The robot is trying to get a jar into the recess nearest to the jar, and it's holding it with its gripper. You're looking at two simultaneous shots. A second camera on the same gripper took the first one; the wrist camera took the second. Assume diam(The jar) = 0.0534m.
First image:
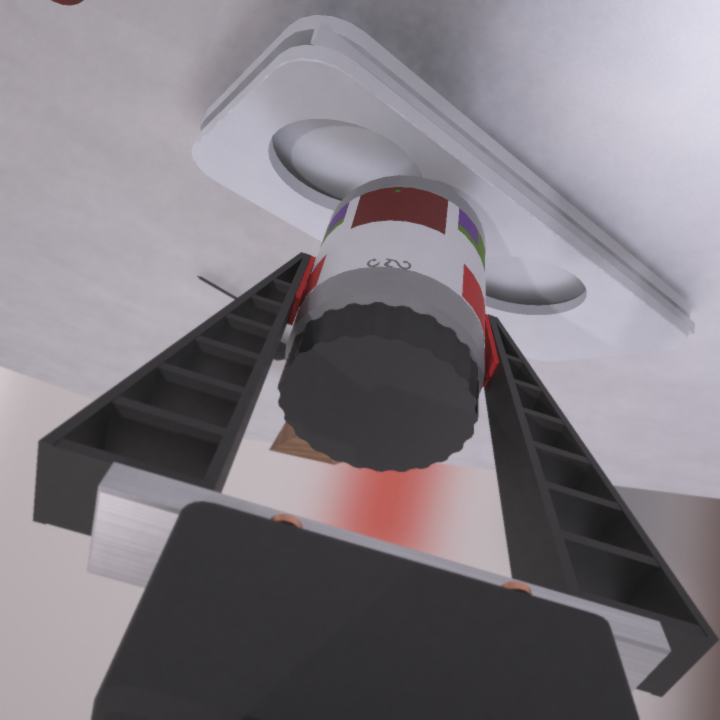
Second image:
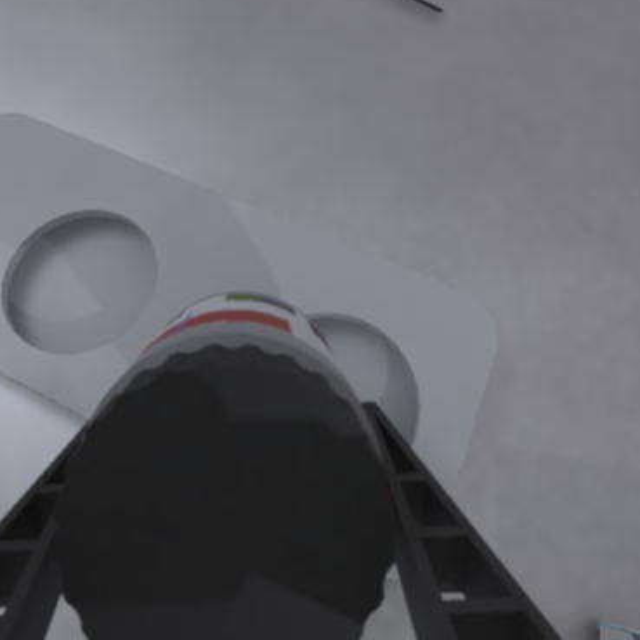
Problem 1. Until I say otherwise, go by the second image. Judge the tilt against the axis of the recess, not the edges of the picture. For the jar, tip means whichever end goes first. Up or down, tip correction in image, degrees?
Down 29°
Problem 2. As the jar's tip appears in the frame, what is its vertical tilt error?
Tip tilted up
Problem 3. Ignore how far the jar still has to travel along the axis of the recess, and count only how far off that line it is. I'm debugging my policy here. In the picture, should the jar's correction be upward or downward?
Upward
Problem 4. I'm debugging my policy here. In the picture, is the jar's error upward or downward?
Downward
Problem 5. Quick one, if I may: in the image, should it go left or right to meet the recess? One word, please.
right
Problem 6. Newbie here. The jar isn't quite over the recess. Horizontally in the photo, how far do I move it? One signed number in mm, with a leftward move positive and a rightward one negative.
-26 mm
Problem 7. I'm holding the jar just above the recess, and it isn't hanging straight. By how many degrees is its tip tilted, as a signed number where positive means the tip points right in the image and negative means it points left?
-2°
